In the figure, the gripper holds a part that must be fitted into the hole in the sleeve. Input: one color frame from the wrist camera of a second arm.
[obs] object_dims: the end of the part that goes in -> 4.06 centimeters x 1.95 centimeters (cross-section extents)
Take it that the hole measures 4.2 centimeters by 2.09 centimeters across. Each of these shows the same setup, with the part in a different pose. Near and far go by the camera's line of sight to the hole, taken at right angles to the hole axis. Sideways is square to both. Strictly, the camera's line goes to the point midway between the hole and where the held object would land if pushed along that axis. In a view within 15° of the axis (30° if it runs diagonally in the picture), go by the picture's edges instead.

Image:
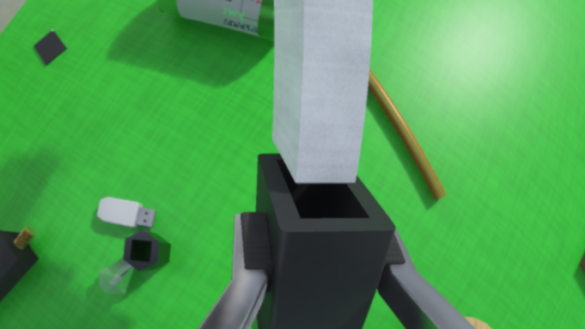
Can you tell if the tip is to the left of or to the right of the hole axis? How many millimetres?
Left, 4 mm
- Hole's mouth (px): (317, 184)

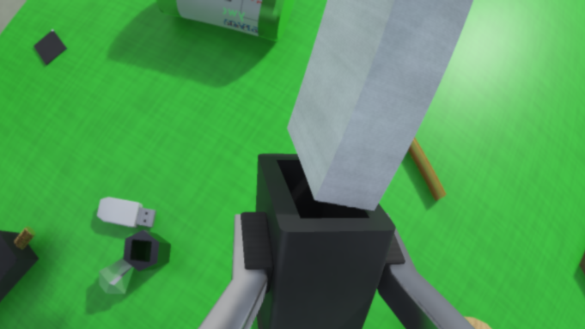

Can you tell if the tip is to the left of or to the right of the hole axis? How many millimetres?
Right, 2 mm
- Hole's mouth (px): (317, 184)

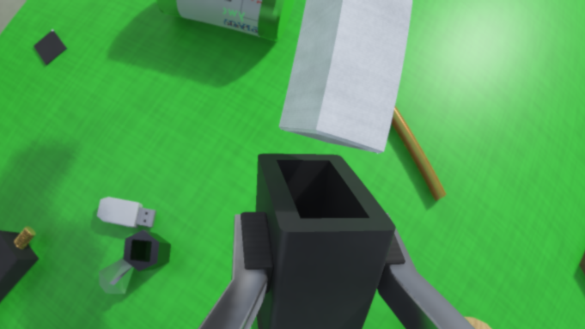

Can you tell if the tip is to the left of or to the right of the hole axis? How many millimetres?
0 mm
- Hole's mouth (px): (317, 184)

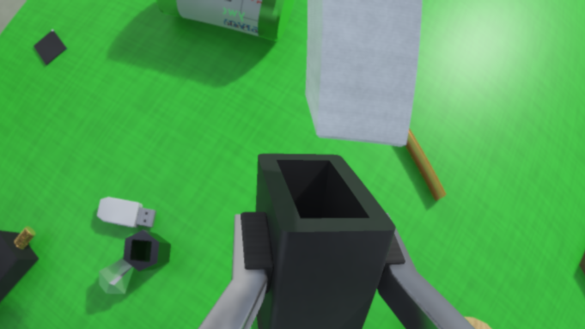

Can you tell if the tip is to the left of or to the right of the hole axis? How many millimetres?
Right, 6 mm
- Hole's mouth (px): (317, 184)

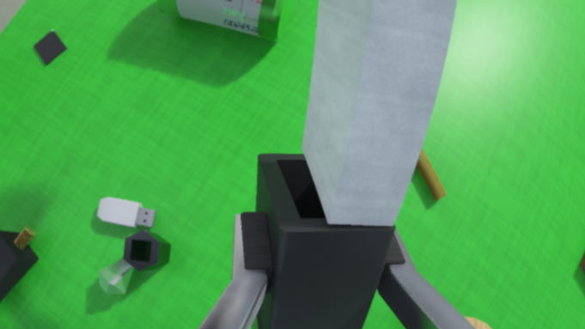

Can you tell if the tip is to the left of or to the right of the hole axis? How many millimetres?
Right, 8 mm
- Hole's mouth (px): (317, 184)

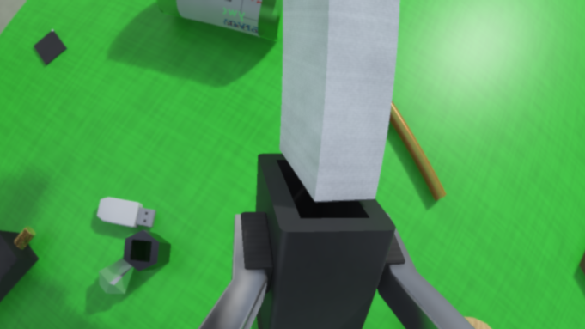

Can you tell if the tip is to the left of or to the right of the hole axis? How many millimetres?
Right, 1 mm
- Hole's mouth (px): (317, 184)

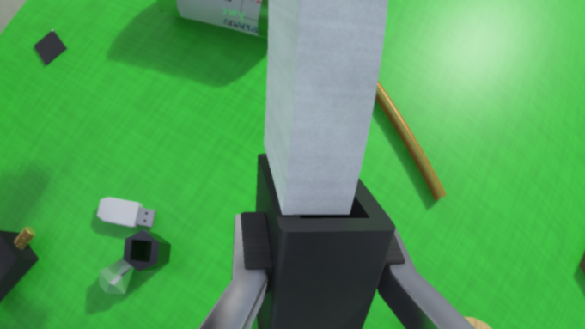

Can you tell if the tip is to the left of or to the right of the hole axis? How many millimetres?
Left, 5 mm
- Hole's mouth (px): (317, 184)
